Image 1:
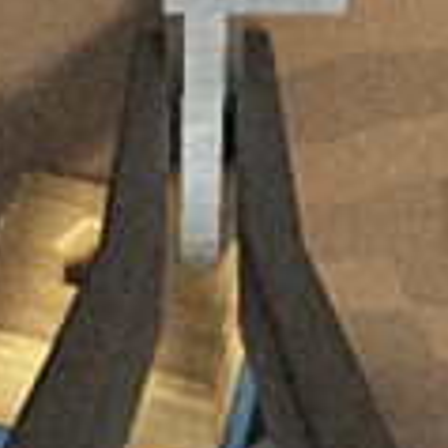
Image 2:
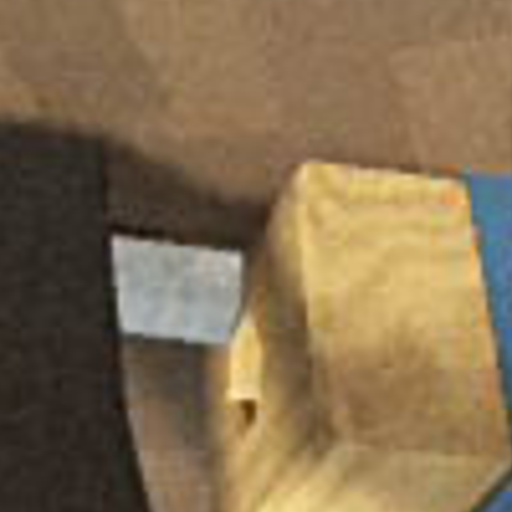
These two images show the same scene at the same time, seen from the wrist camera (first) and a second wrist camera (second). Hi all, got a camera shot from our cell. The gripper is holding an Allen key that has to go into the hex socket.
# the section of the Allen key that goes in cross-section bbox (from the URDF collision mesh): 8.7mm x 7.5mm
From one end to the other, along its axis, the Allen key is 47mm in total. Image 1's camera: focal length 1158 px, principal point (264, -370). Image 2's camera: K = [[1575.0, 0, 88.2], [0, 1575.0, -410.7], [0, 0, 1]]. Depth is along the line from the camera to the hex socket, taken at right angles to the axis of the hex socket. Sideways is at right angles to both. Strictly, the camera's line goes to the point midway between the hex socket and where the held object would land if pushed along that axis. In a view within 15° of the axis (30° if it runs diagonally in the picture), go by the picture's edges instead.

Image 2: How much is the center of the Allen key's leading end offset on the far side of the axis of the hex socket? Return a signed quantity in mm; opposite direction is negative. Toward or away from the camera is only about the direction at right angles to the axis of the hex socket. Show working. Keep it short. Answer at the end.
Image 2: leading end at (233, 291), hex socket at (244, 376)
Image 1: leading end at (199, 245), hex socket at (94, 253)
Let g be the gap along the axis, d the offset away from image 2's camera, and s the offset downward in image 2
s ≈ -6.7 mm
In image 2 it looks 1.4 mm out along the axis: 0.96 g + 0.28 d + 0.01 s = 1.4
In image 1 it looks 12.7 mm across the axis (right is positive): -0.65 d - 0.76 s = 12.7
Solving: g = 4.9 mm, d = -11.7 mm
Answer: -11.7
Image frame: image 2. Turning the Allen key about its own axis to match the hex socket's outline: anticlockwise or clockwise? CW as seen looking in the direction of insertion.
Clockwise
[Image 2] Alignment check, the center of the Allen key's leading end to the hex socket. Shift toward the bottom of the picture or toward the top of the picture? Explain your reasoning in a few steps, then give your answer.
Leading end at (233, 291), hex socket at (244, 376)
Gap along the axis ≈ 4.9 mm
Pushed straight in, it lands at (287, 297)
Its miss has a component of 82.8 px toward the top of the picture
Scale that way ≈ 12.33 px/mm
Offset = 82.8 / 12.33 = 6.7 mm
Answer: Down
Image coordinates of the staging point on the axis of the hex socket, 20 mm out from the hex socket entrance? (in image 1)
(88, 137)
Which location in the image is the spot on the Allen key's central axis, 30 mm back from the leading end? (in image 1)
(203, 59)
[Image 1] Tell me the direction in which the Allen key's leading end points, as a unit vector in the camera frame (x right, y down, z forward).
[-0.04, 0.91, 0.41]
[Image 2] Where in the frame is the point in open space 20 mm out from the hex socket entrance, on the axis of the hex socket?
(31, 350)
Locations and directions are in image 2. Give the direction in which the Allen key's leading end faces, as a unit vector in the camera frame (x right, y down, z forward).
[0.97, 0.19, 0.13]
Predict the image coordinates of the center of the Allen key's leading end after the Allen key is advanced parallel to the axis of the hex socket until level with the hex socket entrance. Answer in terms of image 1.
(198, 272)
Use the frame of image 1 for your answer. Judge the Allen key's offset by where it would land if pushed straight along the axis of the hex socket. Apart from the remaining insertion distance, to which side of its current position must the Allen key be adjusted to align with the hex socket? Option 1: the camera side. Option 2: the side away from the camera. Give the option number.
2
